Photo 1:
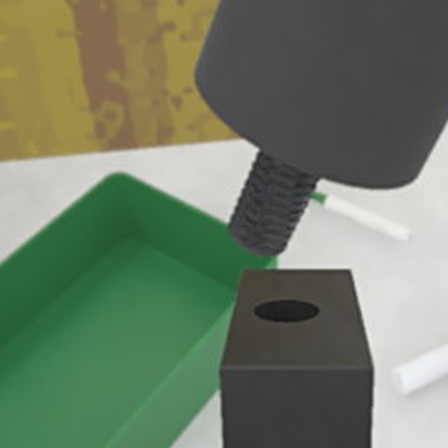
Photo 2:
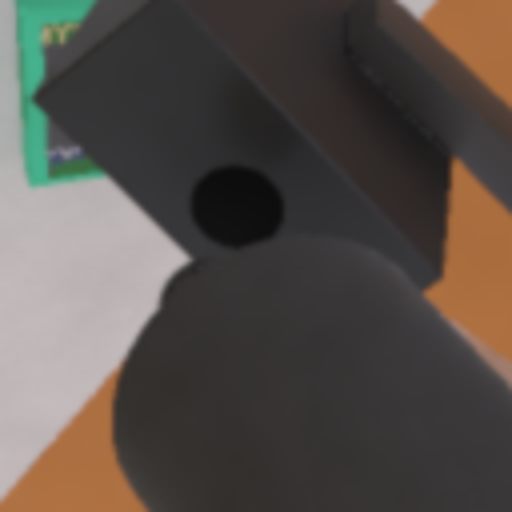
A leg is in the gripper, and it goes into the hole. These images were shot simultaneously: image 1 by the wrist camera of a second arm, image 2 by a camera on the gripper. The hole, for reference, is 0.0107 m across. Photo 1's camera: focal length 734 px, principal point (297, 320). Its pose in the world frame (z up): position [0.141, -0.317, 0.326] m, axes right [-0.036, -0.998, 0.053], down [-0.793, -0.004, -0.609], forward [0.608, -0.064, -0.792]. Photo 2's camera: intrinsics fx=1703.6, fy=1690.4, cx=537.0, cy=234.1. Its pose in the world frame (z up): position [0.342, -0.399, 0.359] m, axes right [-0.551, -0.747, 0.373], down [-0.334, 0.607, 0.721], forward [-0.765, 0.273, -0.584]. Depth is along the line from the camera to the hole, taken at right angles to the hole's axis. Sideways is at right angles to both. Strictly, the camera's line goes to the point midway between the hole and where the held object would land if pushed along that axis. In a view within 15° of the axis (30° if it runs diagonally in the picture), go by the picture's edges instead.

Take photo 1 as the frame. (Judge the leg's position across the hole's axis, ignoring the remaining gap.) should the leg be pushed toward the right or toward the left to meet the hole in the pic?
toward the right
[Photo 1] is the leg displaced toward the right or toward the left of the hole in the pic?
toward the left
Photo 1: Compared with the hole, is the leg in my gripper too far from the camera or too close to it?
It's too close to the camera.
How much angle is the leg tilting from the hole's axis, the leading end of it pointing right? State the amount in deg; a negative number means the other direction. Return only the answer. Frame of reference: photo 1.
-22
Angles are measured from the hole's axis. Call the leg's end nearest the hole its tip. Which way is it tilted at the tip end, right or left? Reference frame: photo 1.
left
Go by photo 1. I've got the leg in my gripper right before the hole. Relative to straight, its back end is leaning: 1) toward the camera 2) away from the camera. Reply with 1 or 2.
1
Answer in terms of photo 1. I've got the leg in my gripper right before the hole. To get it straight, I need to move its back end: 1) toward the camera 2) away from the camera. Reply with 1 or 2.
2
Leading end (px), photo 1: (256, 237)
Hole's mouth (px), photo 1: (286, 310)
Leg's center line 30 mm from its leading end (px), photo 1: (338, 57)
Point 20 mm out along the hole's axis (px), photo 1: (286, 187)
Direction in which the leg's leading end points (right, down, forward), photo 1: [-0.38, 0.70, 0.60]
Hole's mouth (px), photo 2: (237, 207)
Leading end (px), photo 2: (201, 296)
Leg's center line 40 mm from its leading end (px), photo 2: (359, 487)
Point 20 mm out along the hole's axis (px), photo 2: (208, 293)
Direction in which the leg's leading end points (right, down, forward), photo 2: [-0.50, -0.40, 0.77]
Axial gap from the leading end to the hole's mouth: 12.7 mm
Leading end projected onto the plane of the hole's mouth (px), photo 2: (219, 242)
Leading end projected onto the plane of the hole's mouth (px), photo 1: (258, 315)
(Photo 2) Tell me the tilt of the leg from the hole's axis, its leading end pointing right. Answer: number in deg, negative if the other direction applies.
-28
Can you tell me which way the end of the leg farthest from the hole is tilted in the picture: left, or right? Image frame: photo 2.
Right
